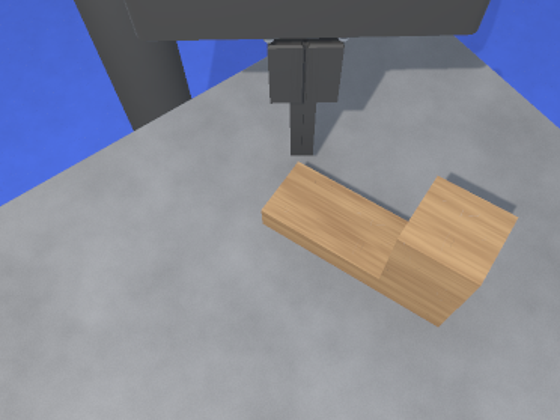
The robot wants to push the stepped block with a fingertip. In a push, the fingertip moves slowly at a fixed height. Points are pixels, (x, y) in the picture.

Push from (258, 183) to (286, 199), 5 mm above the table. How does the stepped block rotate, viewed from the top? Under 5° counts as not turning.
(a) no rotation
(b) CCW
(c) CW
a

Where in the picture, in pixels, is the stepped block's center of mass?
(402, 245)

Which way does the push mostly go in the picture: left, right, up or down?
right
